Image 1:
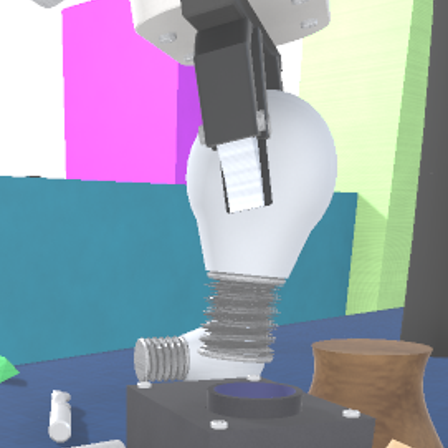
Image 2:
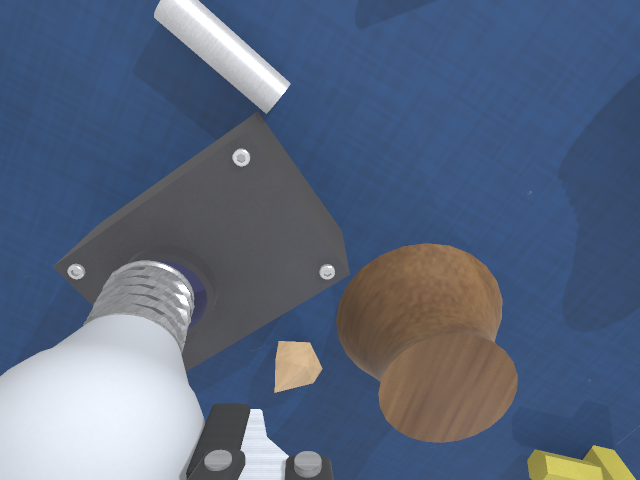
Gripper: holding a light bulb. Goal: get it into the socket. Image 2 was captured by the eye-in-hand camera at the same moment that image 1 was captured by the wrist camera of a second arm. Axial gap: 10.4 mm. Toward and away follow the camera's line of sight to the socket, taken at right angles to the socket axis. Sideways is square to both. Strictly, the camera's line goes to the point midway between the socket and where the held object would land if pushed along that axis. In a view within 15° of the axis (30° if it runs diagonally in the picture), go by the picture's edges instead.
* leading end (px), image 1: (234, 357)
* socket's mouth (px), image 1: (254, 389)
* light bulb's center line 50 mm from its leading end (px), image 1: (258, 192)
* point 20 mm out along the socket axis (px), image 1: (258, 327)
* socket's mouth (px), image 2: (165, 298)
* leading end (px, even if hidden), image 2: (151, 295)
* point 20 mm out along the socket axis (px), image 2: (145, 334)
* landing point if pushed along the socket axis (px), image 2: (161, 278)
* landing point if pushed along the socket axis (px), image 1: (233, 388)

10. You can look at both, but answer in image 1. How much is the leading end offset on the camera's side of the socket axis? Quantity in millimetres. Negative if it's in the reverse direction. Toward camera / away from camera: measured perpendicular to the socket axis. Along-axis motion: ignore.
-1

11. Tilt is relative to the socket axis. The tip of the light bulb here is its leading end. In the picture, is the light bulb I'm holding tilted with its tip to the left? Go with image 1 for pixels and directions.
Yes

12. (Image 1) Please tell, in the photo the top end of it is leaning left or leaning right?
right

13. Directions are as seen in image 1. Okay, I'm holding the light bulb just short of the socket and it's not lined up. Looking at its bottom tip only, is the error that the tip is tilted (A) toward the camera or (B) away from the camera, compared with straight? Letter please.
A

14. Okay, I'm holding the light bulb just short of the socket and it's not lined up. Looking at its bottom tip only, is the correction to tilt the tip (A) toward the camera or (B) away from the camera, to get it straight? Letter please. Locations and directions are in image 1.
B

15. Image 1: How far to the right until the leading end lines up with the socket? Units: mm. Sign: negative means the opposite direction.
7

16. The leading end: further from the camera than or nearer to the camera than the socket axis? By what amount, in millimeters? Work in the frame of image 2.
nearer, 6 mm
